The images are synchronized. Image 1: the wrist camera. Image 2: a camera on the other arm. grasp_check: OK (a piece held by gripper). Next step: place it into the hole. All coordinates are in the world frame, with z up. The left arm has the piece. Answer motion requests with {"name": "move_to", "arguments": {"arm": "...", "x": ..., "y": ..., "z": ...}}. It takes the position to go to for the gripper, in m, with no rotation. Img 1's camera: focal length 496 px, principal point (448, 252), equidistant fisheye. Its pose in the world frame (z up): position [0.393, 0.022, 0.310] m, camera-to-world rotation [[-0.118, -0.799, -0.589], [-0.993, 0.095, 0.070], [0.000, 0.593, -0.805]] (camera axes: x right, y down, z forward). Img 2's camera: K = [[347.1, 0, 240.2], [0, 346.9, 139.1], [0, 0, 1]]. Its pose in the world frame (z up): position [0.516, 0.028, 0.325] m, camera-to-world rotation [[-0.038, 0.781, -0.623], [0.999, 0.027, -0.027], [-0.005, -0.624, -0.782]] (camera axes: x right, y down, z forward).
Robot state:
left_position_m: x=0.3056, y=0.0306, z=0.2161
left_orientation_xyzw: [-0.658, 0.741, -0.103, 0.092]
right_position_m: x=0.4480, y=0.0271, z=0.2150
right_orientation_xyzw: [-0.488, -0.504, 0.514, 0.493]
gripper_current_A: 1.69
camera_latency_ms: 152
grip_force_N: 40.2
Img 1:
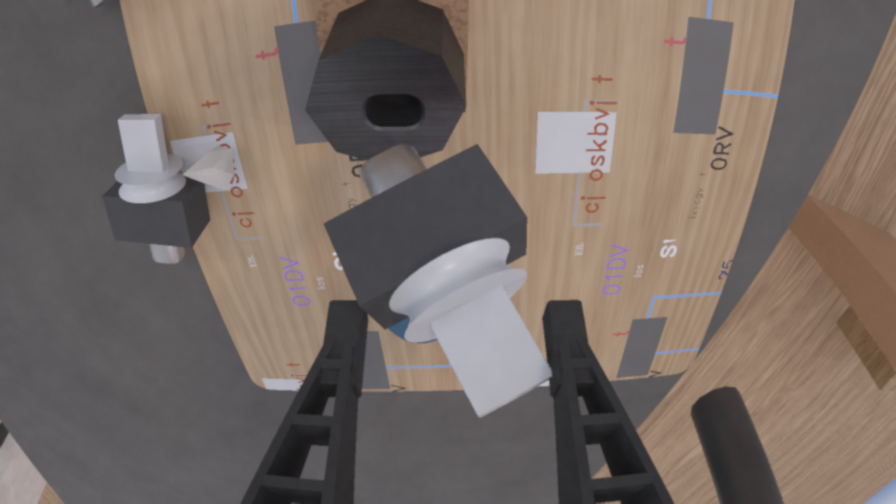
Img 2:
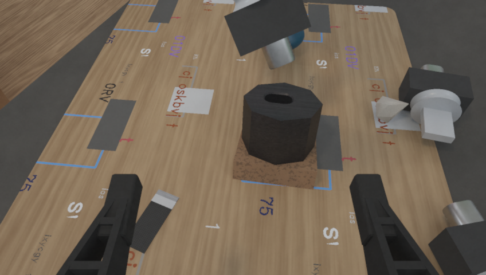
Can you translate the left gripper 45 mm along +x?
{"name": "move_to", "arguments": {"arm": "left", "x": 0.3506, "y": 0.0306, "z": 0.2161}}
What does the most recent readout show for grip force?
40.2 N
